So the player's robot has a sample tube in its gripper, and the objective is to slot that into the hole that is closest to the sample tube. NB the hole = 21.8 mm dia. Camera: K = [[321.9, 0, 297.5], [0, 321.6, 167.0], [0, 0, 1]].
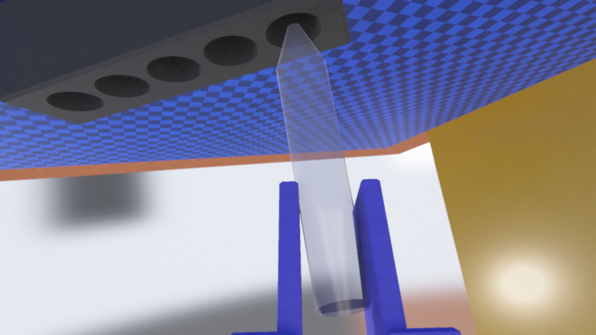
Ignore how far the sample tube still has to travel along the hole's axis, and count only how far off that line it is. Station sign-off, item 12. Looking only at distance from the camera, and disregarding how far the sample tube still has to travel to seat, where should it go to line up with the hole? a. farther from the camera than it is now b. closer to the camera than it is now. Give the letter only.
a
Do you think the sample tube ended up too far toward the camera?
Yes
